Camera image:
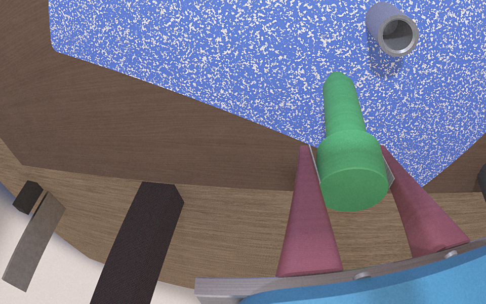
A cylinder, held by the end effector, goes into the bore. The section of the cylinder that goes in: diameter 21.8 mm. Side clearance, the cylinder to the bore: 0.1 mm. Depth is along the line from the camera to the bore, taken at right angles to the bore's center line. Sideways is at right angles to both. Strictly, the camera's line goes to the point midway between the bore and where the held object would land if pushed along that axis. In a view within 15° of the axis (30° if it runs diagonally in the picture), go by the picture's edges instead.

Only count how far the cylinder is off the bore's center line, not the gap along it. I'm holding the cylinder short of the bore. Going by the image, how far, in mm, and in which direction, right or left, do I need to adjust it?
53.3 mm, right
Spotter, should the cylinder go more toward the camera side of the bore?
Yes
